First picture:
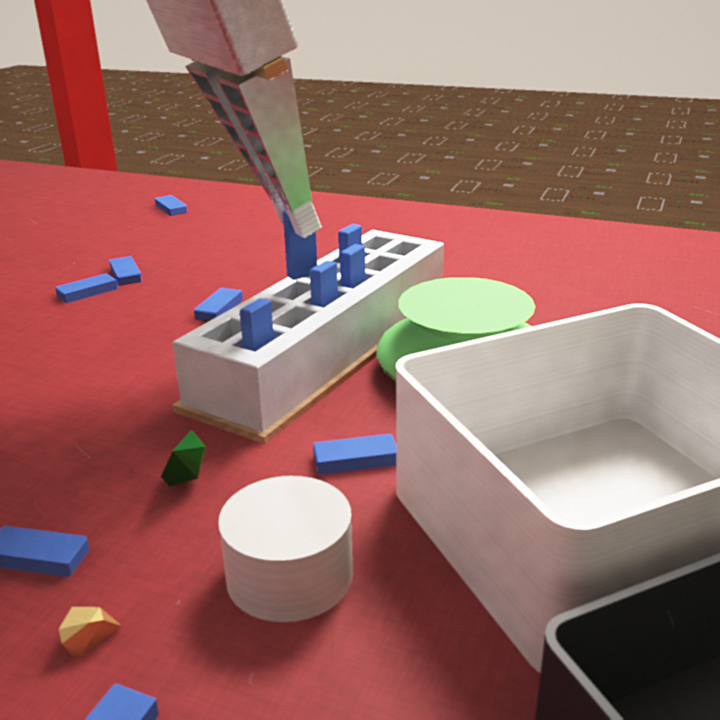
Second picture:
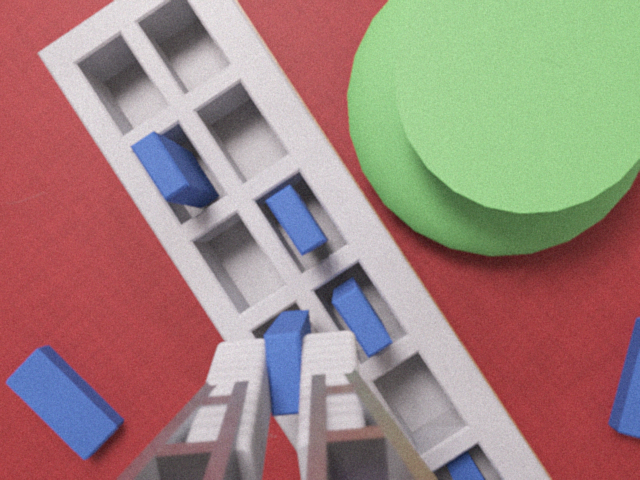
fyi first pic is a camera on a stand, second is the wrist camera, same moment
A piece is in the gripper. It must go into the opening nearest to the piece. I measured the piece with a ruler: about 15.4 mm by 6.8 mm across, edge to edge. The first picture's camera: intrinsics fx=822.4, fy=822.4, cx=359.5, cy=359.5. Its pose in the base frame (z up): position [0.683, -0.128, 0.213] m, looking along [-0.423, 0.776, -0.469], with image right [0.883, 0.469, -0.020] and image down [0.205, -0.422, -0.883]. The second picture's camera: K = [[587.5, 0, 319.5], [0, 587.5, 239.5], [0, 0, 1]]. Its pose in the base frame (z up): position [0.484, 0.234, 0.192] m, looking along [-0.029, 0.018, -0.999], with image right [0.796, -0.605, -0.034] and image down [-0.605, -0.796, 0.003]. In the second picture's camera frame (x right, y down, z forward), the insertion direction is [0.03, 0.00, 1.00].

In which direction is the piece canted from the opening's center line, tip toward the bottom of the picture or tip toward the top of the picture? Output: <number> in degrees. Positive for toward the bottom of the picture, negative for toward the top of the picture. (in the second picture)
0
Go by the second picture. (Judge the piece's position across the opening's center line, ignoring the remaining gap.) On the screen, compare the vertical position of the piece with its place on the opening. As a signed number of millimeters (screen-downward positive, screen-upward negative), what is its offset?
-5 mm
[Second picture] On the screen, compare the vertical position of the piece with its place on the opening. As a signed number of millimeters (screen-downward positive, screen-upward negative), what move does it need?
+5 mm
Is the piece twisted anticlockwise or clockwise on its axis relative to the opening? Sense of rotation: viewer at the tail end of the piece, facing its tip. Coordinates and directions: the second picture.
Clockwise
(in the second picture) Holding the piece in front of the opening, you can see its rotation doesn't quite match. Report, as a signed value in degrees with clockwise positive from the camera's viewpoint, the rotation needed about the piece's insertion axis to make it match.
-28 degrees
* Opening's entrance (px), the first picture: (294, 289)
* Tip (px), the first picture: (302, 276)
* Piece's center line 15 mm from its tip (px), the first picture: (301, 249)
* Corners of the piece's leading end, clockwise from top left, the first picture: (288, 277), (311, 271), (316, 275), (293, 280)
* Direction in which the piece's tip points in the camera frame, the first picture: [0.02, 0.88, 0.47]
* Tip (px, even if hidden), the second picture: (298, 341)
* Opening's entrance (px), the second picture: (297, 354)
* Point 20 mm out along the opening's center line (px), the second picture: (290, 371)
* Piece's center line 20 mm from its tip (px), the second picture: (292, 357)
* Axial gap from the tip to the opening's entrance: 7 mm
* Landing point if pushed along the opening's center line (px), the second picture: (300, 336)
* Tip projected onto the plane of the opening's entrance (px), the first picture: (303, 288)
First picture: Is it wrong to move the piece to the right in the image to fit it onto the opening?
Yes
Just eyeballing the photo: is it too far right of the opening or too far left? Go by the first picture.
It's too far right.
